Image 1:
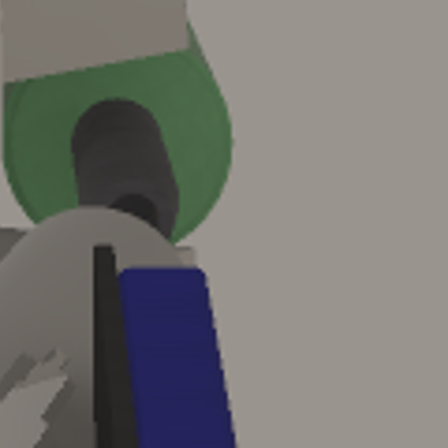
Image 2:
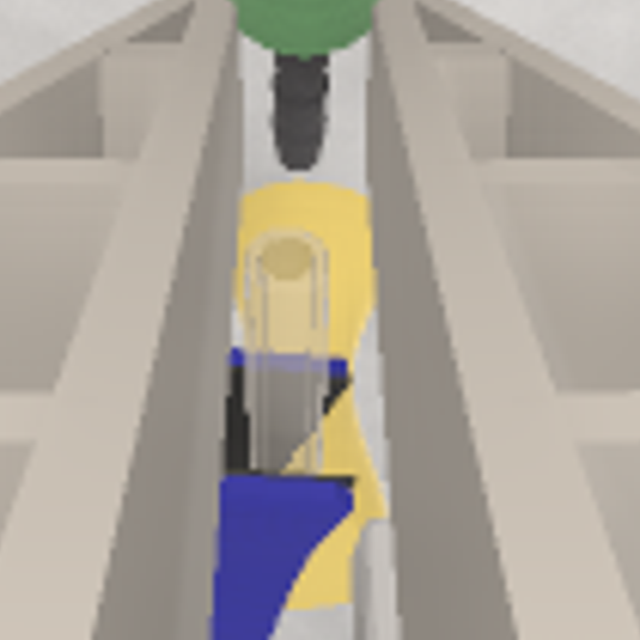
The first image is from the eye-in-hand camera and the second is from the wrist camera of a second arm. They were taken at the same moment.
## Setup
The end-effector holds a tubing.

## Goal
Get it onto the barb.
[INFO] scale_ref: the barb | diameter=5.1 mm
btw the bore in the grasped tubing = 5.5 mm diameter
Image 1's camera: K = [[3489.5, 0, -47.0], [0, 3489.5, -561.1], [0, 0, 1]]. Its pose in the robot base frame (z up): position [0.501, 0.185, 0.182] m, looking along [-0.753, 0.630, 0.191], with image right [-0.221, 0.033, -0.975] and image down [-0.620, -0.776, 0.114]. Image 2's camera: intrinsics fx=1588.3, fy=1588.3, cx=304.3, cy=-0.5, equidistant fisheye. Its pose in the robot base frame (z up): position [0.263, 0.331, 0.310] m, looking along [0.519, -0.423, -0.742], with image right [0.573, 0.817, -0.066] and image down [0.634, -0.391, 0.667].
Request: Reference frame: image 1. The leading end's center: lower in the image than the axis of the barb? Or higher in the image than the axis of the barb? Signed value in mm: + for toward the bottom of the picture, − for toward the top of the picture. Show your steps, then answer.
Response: Leading end at x=96, y=306, barb at x=132, y=220
Gap along the axis ≈ 16.6 mm
Pushed straight on, it lands at x=87, y=238
Its miss has a component of 18.4 px toward the bottom of the picture
Scale that way ≈ 20.88 px/mm
Offset = 18.4 / 20.88 = 0.9 mm
=> 0.9

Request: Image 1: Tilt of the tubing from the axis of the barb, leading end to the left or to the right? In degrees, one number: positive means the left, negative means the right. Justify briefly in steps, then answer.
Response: Leading end at x=96, y=306
20 mm back along its center line: x=23, y=409
If it were straight, that would be at x=110, y=411
The difference has a component of 86.3 px to the left
At about 26.37 px/mm, that's 86.3 / 26.37 = 3.3 mm
Its rear end leans asin(3.3 / 20) = 9° that way, so its leading end points to the right
=> -9

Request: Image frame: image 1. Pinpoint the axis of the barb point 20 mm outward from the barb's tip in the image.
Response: x=149, y=301

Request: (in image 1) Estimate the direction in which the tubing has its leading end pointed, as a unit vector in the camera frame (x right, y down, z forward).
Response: [0.18, 0.05, 0.98]

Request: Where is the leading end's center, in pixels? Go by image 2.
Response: x=287, y=259

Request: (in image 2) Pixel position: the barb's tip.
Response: x=298, y=153

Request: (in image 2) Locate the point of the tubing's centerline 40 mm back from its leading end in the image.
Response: x=285, y=458

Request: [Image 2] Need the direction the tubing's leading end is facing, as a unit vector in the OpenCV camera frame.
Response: [0.01, -0.73, -0.68]

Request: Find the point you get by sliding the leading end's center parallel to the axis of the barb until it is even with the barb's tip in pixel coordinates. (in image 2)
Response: x=289, y=174

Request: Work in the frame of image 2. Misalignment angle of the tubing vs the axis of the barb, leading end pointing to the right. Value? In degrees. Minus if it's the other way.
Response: -1

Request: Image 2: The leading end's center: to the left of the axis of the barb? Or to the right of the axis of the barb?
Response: left

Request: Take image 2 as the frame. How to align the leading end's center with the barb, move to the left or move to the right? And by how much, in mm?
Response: right, 0.8 mm
